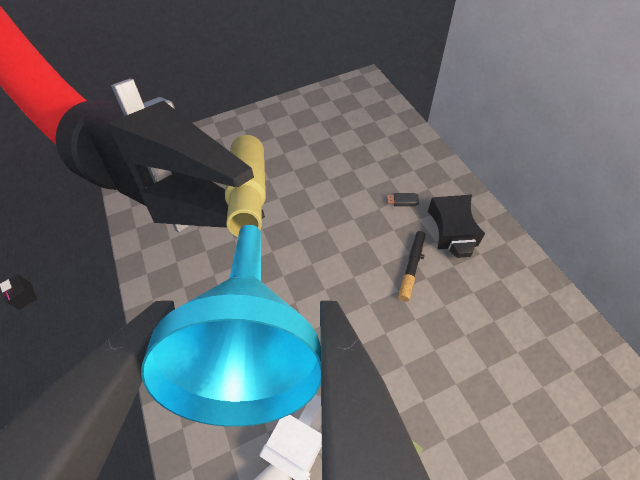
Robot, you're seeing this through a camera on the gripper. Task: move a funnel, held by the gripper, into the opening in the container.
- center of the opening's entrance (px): (244, 224)
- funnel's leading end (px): (250, 233)
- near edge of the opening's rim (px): (244, 212)
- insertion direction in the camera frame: [-0.12, -0.58, 0.81]
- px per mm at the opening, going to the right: 1.8
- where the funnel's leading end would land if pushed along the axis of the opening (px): (250, 215)
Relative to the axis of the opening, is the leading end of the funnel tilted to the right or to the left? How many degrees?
right, 3°
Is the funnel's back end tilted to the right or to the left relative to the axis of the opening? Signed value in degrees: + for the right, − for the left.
-3
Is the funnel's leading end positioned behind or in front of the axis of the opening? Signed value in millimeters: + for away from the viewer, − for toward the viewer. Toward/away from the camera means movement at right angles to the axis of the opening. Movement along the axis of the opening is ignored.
-6
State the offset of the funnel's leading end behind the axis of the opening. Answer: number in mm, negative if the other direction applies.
-6
